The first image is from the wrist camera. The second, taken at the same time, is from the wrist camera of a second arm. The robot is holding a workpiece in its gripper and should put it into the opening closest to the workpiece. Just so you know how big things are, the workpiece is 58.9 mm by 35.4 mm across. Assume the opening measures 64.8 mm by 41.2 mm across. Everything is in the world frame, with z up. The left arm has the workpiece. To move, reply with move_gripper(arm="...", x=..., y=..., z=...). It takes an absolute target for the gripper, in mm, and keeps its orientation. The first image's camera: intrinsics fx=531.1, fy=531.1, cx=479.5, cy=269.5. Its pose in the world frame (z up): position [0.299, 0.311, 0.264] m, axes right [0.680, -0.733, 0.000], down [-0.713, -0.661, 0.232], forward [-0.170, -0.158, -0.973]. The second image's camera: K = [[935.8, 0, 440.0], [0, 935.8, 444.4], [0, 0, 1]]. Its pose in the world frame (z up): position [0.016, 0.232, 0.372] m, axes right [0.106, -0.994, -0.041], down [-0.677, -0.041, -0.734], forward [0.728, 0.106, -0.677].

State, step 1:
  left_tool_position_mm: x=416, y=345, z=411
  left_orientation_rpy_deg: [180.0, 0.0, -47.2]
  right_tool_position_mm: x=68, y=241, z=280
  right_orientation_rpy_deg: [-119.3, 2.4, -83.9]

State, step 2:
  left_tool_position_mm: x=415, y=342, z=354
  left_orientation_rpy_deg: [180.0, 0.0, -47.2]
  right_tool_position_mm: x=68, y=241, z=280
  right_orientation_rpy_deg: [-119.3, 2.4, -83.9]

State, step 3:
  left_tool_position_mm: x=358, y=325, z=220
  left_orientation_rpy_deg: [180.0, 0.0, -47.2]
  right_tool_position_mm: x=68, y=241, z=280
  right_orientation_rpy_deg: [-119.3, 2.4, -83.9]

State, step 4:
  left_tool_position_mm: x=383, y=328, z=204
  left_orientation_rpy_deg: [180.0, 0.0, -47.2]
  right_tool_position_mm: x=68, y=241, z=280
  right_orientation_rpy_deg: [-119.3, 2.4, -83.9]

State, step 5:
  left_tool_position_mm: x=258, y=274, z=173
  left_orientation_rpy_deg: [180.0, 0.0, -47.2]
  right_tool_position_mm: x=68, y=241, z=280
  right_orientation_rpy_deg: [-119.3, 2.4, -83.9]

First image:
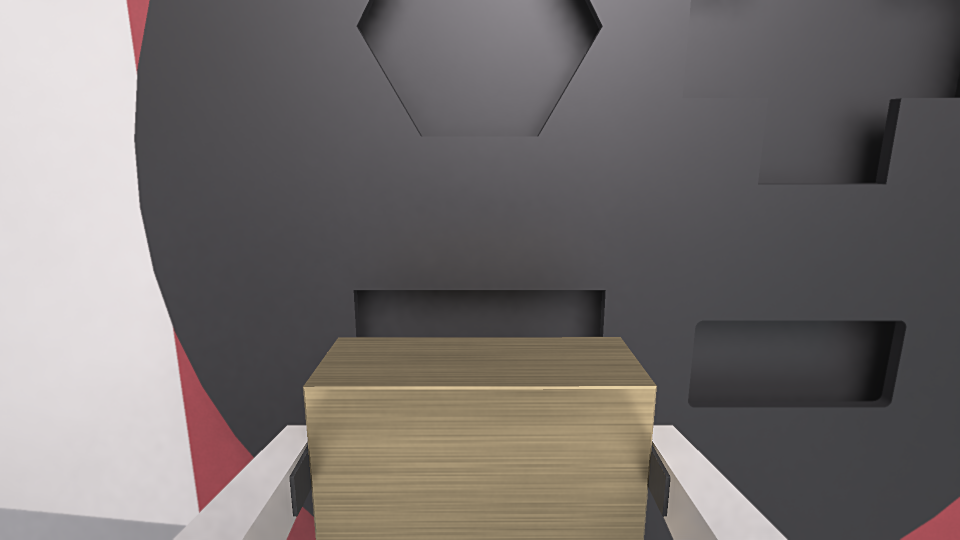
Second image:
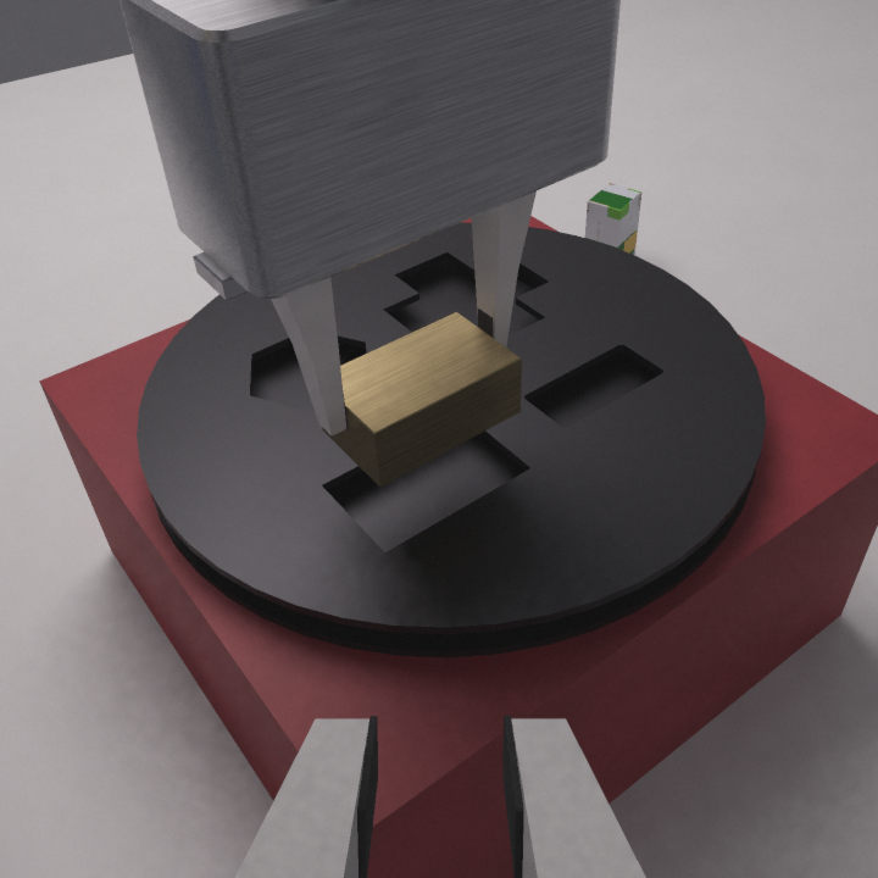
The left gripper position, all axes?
x=258, y=274, z=173
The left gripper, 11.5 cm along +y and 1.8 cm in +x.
move_gripper(arm="left", x=276, y=389, z=173)
